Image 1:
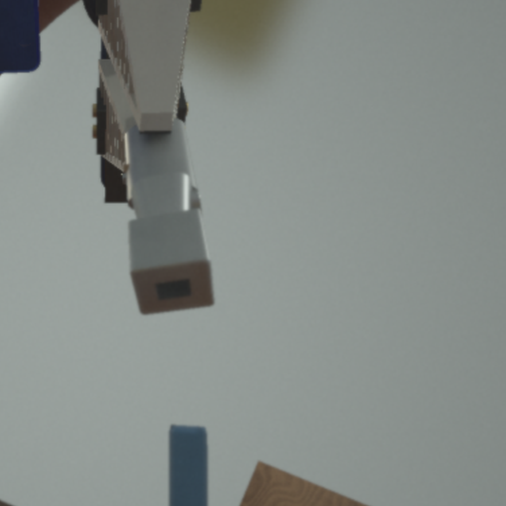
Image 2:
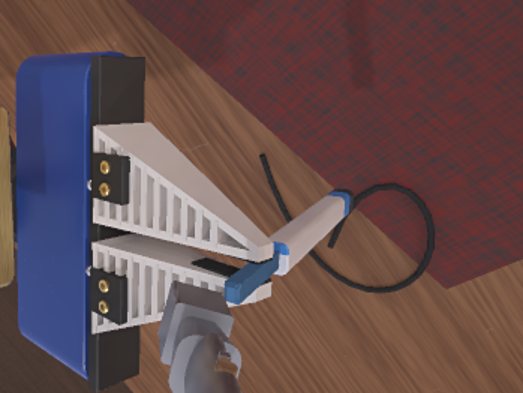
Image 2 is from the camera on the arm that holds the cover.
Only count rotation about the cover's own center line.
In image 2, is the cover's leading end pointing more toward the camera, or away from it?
away
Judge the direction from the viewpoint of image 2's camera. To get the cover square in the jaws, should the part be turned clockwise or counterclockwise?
counterclockwise
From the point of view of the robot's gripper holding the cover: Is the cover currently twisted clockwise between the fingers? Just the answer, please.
yes
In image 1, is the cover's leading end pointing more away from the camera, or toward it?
toward
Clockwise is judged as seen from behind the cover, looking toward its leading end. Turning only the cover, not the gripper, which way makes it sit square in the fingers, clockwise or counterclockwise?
counterclockwise
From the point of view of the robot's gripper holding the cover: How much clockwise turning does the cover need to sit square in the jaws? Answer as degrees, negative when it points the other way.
-12.8
